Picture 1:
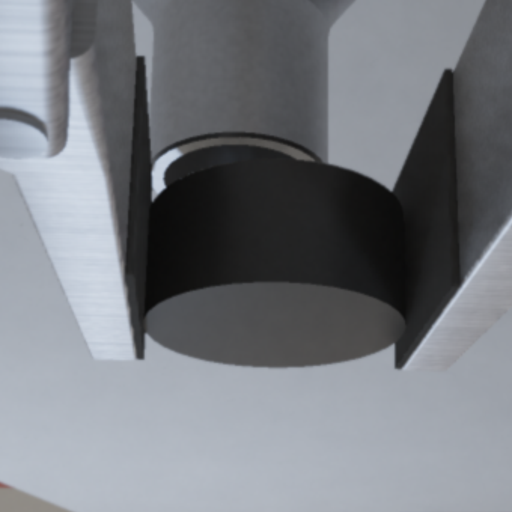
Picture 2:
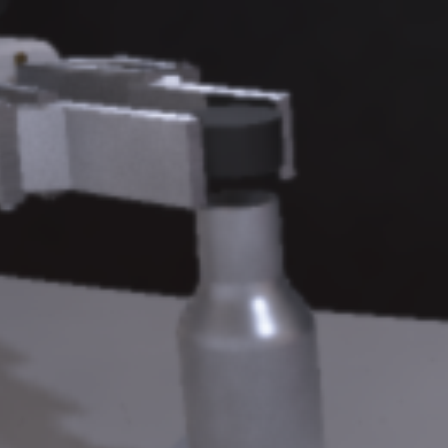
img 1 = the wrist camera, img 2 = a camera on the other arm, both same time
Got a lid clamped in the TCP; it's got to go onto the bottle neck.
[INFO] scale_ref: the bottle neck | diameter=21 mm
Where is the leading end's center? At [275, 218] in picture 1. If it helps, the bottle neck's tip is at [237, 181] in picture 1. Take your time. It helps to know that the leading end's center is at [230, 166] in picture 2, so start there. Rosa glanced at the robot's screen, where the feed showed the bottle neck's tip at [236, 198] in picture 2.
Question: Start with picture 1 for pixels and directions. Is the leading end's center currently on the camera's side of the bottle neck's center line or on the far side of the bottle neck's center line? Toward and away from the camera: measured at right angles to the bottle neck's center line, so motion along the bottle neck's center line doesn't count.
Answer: camera's side
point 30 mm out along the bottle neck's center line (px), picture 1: [230, 433]
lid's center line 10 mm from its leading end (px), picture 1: [273, 304]
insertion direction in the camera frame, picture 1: [0.03, -0.97, 0.24]
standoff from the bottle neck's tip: 6.9 mm
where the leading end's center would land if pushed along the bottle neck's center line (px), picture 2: [232, 192]
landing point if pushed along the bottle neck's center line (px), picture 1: [276, 161]

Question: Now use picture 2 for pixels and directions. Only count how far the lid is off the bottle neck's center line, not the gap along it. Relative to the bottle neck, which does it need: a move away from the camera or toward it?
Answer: toward

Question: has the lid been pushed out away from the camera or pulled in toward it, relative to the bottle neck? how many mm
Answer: pushed out away from the camera, 6.5 mm

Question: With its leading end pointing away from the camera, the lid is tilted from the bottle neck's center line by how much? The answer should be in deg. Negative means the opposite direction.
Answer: 0
